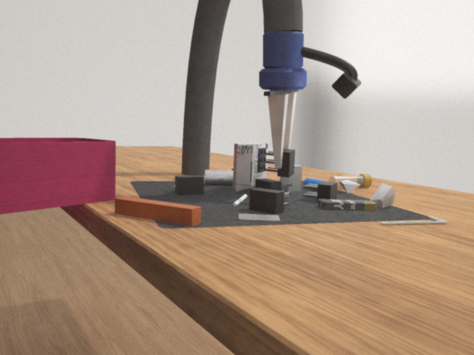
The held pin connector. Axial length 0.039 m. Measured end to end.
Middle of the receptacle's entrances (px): [263, 160]
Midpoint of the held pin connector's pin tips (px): [266, 160]
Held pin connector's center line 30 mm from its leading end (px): [286, 162]
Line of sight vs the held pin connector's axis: 70 degrees
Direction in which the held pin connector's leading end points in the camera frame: [-0.91, -0.11, 0.39]
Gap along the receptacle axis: 9.5 mm
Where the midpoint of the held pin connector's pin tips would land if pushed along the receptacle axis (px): [260, 160]
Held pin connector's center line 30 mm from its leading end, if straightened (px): [286, 162]
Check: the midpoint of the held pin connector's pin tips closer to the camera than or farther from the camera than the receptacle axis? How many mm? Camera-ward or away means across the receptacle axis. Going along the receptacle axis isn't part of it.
Unclear from this view: somewhere between 23.0 mm closer and 5.0 mm closer. A closer look or another angle would help.
